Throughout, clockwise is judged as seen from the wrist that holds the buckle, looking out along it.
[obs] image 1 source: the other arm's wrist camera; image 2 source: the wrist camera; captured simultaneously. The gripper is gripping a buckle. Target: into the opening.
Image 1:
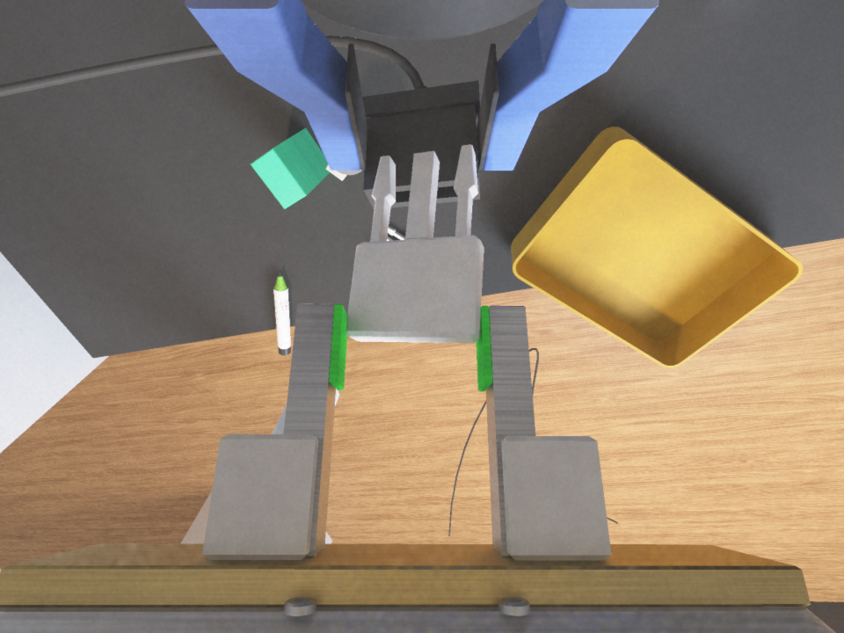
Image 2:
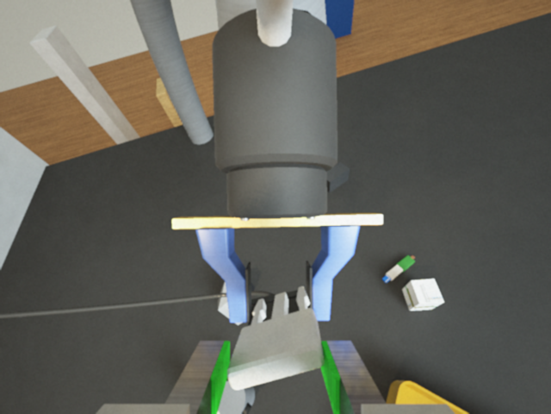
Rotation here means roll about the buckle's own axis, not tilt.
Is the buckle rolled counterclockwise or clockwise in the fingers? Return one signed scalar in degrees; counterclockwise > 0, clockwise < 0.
20
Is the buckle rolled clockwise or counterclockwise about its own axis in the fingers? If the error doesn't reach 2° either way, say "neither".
Counterclockwise
